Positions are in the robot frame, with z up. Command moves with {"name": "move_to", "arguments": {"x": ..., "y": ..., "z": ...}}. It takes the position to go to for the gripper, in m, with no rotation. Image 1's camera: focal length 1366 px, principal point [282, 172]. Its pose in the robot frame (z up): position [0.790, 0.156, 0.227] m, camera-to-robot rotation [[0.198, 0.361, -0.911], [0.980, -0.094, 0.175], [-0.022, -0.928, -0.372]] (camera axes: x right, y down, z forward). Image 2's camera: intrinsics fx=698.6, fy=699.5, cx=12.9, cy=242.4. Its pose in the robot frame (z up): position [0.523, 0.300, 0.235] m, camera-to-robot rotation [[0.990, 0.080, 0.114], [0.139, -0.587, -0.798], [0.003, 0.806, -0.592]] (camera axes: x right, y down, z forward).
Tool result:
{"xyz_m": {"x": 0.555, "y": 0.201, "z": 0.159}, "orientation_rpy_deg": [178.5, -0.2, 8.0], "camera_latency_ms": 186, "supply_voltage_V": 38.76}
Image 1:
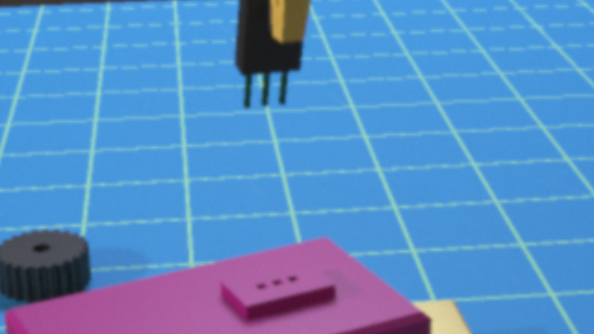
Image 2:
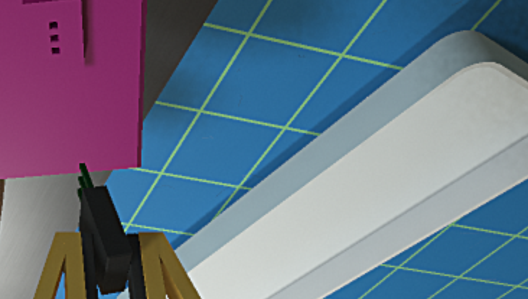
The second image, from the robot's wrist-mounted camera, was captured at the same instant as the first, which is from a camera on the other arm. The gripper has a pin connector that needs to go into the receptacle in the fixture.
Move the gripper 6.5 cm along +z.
{"name": "move_to", "arguments": {"x": 0.555, "y": 0.201, "z": 0.224}}
